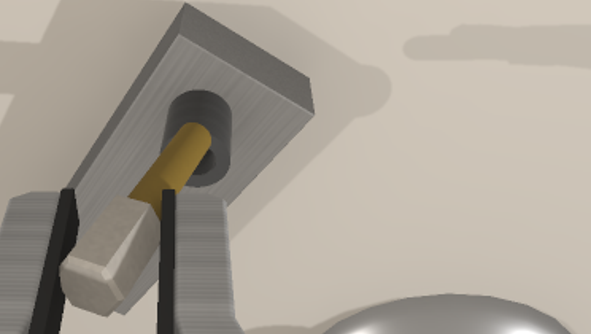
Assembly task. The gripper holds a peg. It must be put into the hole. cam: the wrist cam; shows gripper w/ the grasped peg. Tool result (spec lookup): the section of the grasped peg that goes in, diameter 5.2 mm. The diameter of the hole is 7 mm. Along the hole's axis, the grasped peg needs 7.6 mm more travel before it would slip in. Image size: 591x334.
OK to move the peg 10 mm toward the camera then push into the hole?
No. That move goes the wrong way. Swing the peg's back end 16° right and 4° away from the camera, pivoting on its tip. Shift the peg 10 mm away from the camera. Then guide it straight in.
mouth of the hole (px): (194, 160)
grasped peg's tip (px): (194, 137)
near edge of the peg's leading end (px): (197, 123)
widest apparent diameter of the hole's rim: 41 px
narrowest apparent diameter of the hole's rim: 32 px
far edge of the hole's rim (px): (192, 175)
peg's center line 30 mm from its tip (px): (102, 266)
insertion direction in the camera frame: [0.11, -0.64, 0.76]
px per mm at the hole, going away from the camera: 4.5
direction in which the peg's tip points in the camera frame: [0.38, -0.52, 0.77]
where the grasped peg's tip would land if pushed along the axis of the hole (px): (198, 109)
